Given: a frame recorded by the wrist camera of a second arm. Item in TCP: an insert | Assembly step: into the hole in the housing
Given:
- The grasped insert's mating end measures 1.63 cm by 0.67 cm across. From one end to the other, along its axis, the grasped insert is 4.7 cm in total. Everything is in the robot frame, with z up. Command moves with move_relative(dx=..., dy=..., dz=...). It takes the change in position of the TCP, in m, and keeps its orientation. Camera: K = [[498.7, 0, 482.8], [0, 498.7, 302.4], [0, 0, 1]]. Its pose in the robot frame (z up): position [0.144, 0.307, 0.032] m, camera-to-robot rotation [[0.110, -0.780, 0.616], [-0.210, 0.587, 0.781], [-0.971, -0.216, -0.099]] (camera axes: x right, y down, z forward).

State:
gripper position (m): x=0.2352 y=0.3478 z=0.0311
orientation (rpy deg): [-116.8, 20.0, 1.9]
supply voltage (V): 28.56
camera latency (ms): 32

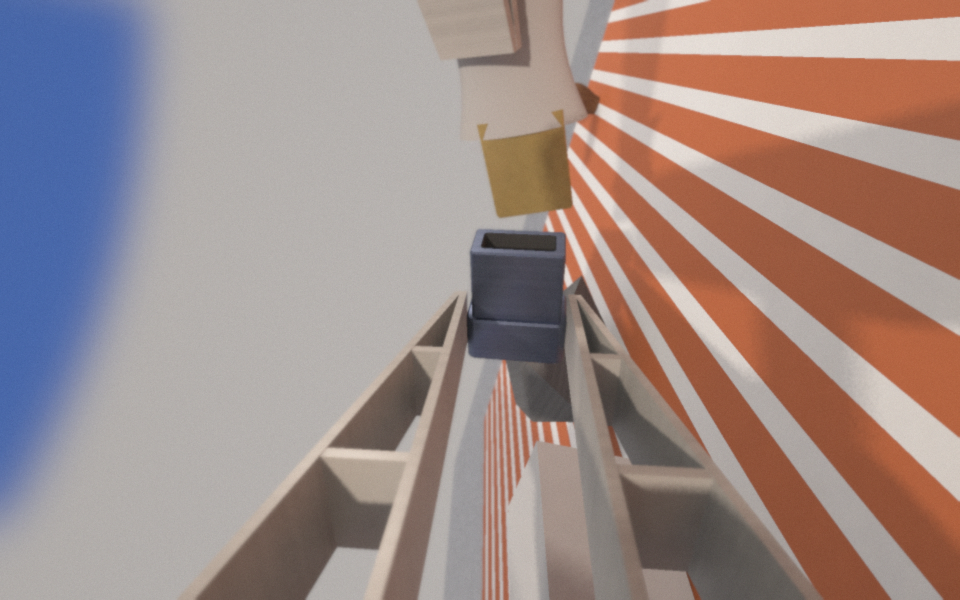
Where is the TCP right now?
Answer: x=0.2352 y=0.3478 z=0.0311
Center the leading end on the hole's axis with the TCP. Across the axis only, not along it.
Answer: move_relative(dx=0.0044, dy=0.0022, dz=0.0029)
